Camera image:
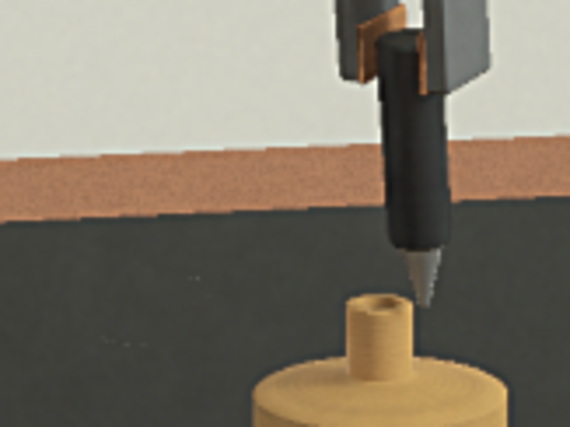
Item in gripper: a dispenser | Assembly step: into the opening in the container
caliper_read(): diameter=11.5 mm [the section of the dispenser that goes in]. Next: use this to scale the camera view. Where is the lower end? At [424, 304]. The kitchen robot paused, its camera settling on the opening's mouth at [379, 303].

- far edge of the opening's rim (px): [379, 297]
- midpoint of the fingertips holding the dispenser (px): [415, 77]
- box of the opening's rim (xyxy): [355, 297, 402, 308]
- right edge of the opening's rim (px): [402, 303]
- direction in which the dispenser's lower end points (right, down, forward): [0.08, 0.96, 0.25]
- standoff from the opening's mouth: 1.7 mm
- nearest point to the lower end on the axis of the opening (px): [378, 296]
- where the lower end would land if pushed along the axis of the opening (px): [424, 310]
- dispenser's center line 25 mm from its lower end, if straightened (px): [423, 206]
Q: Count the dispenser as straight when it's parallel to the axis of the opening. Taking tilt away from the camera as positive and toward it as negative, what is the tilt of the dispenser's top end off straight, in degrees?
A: -10°
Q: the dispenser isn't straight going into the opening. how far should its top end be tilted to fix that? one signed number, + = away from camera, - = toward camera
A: +10°
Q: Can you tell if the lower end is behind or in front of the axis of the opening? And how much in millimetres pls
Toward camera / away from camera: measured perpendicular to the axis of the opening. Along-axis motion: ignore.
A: Unclear from this view: probably between 11.0 mm in front and 4.0 mm behind. I'd look again from closer, or from another side.
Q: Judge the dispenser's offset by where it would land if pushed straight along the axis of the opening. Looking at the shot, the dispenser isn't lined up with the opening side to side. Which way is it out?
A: Right
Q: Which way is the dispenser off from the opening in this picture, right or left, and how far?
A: Right, 11.4 mm
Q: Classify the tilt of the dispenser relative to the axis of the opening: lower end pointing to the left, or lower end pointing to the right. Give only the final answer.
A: right
